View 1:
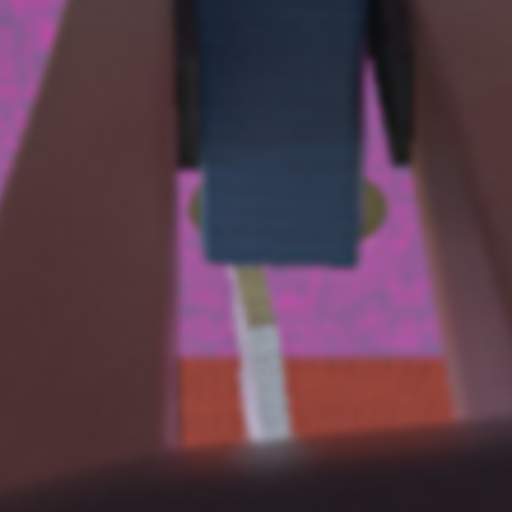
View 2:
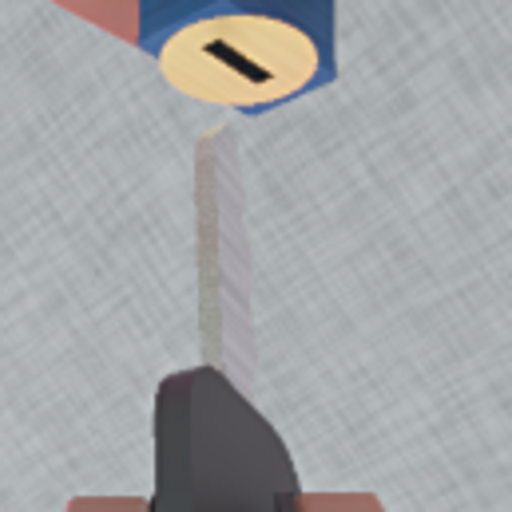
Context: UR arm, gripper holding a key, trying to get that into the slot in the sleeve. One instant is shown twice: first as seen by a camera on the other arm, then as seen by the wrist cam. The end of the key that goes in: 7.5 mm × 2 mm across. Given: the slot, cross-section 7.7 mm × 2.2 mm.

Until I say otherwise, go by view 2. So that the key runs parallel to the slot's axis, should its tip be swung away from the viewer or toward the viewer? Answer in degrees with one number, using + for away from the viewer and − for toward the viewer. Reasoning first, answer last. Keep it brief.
If it were straight, the key would be seen about 59° from end-on
It's seen about 53° from end-on
Its rear end leans 59 - 53 = 6° toward the viewer, so its tip points away from the viewer
Answer: -6

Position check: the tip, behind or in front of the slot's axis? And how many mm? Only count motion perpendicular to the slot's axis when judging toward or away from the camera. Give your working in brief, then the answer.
View 2: tip at (221, 133), slot at (238, 61)
View 1: tip at (246, 263), slot at (287, 205)
Let g be the gap along the axis, d the offset away from view 2's camera, and s the offset to the right in view 2
s ≈ -1.4 mm
In view 2 it looks 6.1 mm out along the axis: 0.84 g + 0.55 d = 6.1
In view 1 it looks 3.9 mm out along the axis: 0.87 g - 0.39 d - 0.3 s = 3.9
Solving: g = 5.3 mm, d = 3.0 mm
Answer: Behind, 3.0 mm

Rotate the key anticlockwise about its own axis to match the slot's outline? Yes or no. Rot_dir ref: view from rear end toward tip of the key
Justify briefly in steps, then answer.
Across its tip, its midline runs from (210, 137) to (231, 130)
Matched to the slot, that would run from (212, 138) to (229, 128)
So it's rolled about 17° clockwise
Answer: Yes

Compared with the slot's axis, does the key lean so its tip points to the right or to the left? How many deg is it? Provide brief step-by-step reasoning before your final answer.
Tip at (221, 133)
30 mm back along its center line: (233, 439)
If it were straight, that would be at (215, 455)
The difference has a component of 17.3 px to the right
At about 12.42 px/mm, that's 17.3 / 12.42 = 1.4 mm
Its rear end leans asin(1.4 / 30) = 3° that way, so its tip points to the left
Answer: Left, 3°

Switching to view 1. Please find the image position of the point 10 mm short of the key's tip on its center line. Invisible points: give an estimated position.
(262, 388)

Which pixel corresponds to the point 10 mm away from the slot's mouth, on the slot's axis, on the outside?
(288, 332)

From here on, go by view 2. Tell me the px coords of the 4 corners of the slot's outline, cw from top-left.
(198, 47), (218, 37), (276, 75), (256, 85)

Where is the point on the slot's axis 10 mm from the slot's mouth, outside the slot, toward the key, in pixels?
(236, 163)

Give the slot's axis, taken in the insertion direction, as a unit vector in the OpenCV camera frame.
[0.03, -0.95, 0.31]

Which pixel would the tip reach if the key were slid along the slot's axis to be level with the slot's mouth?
(222, 80)

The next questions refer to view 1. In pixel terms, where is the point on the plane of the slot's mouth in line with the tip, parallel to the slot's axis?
(245, 194)

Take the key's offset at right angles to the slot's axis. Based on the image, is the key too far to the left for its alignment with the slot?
Yes
